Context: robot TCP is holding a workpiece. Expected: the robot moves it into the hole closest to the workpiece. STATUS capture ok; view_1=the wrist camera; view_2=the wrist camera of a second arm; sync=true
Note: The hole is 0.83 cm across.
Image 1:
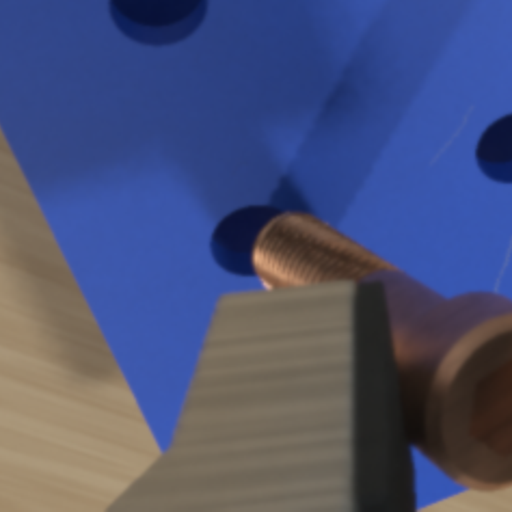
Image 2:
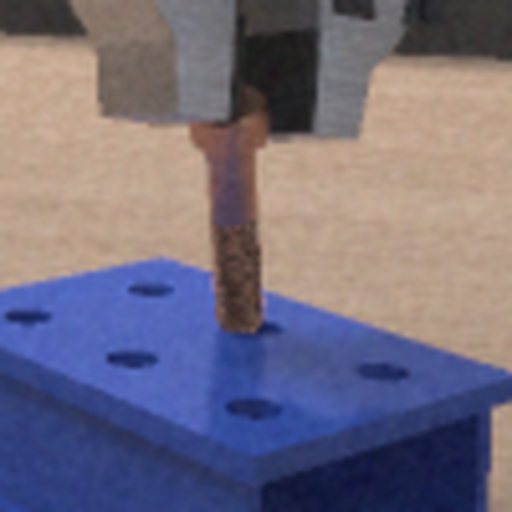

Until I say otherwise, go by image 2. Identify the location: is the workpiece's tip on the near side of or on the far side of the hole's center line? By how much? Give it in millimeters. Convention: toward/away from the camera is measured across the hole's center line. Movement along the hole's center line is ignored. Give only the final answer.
1.1 mm to the near side
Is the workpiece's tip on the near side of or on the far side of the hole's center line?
Near side
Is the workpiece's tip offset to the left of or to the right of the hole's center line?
Left
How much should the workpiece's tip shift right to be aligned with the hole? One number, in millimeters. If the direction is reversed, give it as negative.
3.2
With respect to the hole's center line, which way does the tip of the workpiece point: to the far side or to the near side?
Far side
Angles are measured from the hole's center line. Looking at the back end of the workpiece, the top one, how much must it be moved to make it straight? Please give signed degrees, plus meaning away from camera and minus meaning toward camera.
+23°
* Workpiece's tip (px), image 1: (290, 250)
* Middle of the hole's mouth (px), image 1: (253, 241)
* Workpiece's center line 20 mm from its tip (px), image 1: (377, 311)
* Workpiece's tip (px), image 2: (239, 319)
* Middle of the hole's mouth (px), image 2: (258, 328)
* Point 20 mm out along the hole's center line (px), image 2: (262, 207)
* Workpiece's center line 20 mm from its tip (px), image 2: (234, 219)
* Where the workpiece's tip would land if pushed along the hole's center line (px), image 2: (239, 329)
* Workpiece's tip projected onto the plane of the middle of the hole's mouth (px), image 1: (288, 241)
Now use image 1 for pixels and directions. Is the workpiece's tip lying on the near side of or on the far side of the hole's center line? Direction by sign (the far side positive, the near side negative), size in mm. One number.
0.9
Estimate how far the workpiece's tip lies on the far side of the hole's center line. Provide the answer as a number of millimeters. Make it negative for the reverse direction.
0.9
